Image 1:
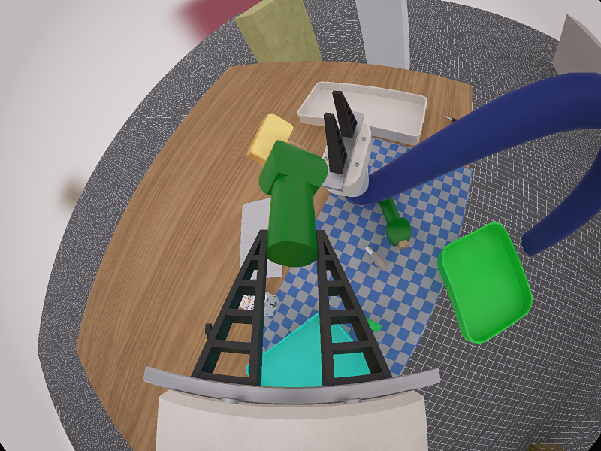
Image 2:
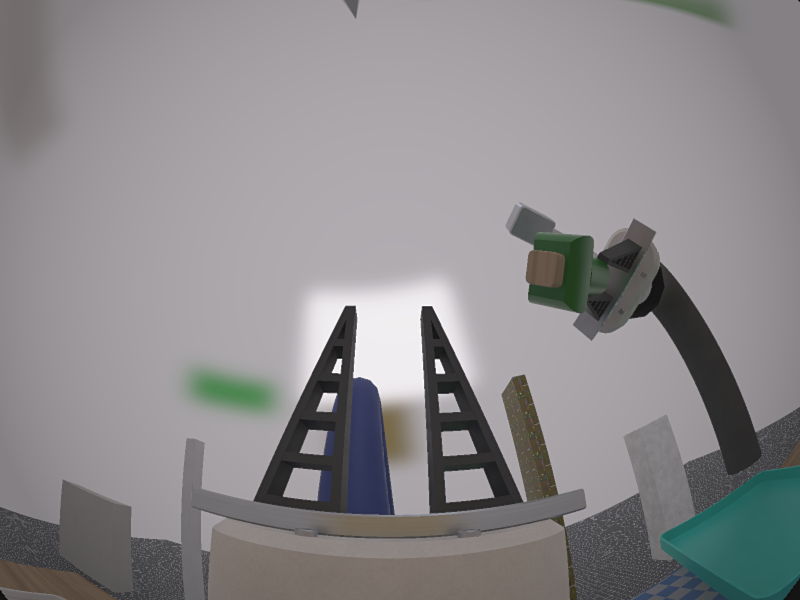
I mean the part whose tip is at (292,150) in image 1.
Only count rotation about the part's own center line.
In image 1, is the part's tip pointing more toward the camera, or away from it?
away
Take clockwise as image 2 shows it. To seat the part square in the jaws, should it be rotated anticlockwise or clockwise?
clockwise
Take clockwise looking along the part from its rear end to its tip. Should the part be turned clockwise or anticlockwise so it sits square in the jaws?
anticlockwise
